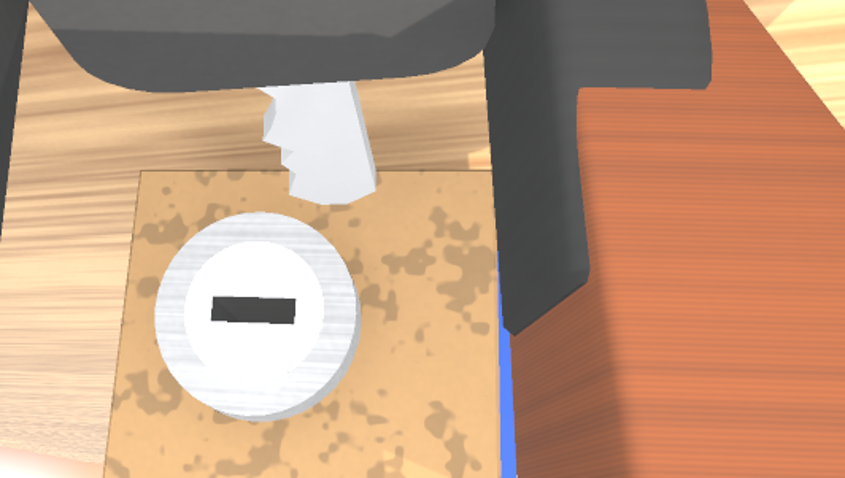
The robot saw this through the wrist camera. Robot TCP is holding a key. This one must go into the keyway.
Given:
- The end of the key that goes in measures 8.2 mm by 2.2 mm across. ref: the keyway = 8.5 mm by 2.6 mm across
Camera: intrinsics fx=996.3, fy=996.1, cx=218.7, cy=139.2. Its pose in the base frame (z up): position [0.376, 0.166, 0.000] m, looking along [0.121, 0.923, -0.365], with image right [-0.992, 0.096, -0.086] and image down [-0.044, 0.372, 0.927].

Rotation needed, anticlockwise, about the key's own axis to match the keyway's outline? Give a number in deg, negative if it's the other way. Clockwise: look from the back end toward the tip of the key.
-3

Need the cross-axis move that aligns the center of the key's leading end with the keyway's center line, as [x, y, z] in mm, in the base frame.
[8.6, 1.2, 9.8]

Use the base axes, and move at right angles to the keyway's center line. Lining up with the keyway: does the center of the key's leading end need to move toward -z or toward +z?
+z

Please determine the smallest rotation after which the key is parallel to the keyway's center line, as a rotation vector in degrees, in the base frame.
[-1, 0, 0]

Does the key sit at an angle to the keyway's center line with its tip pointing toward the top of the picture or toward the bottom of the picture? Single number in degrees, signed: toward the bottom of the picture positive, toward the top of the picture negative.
1

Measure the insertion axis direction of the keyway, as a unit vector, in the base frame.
[-0.14, 0.99, 0.00]

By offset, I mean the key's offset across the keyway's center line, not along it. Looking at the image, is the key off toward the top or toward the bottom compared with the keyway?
It's off toward the top of the image.

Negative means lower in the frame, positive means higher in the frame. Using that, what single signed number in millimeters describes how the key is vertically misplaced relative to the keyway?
+9.0 mm

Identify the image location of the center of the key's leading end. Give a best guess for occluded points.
[334, 193]

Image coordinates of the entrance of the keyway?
[253, 310]

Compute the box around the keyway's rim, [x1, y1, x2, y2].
[210, 295, 296, 324]

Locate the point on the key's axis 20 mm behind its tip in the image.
[302, 101]

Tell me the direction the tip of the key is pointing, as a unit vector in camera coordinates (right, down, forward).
[0.23, 0.40, 0.89]

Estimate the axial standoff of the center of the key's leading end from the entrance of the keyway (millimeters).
7.2

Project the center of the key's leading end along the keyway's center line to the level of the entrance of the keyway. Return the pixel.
[344, 216]
